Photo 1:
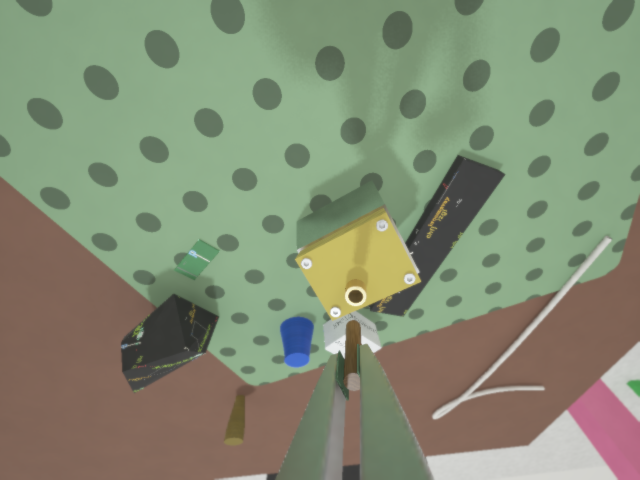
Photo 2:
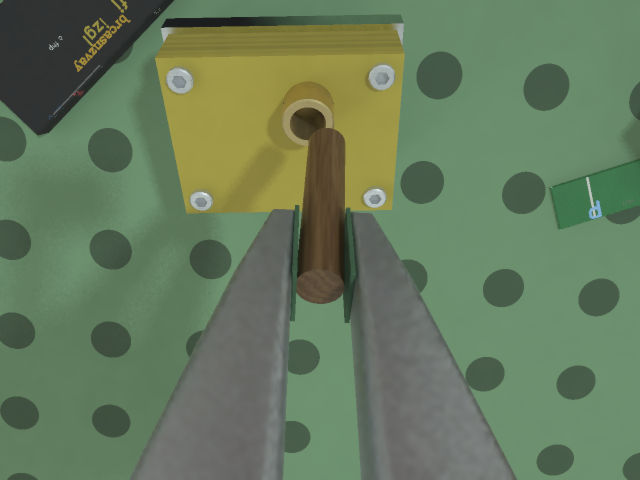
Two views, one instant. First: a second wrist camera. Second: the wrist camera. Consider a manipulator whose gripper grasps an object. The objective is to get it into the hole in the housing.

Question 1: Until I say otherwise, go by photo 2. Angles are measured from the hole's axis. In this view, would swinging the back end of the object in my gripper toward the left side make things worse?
Yes
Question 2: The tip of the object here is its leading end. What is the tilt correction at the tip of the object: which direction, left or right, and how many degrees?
Left, 3°
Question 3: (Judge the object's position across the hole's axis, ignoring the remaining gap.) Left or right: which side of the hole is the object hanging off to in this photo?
right
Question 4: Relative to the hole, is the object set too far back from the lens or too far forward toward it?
Too far forward toward the lens, 6.1 mm.
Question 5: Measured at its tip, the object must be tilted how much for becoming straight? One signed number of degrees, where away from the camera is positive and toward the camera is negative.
+2°
